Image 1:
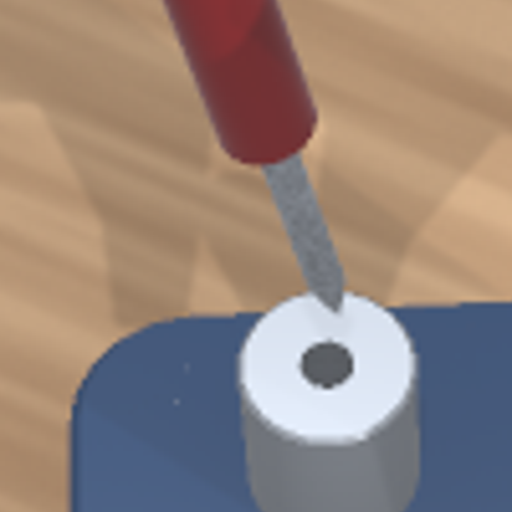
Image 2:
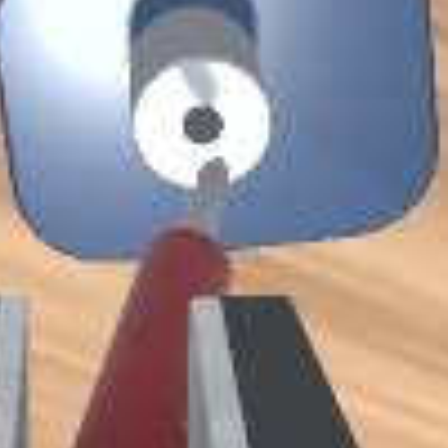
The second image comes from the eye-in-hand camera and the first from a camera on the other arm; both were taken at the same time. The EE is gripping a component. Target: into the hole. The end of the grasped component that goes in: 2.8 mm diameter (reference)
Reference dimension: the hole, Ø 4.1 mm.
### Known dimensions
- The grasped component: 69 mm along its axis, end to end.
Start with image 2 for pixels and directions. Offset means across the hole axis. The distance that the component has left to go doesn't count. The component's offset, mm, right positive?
1.0 mm

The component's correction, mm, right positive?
-1.0 mm

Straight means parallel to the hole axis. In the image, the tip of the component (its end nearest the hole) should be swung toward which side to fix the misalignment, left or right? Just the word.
left

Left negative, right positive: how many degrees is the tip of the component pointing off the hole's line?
10°

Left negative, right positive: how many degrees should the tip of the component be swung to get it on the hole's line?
-10°

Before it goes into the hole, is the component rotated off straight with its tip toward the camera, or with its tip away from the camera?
It's rotated with its tip away from the camera.
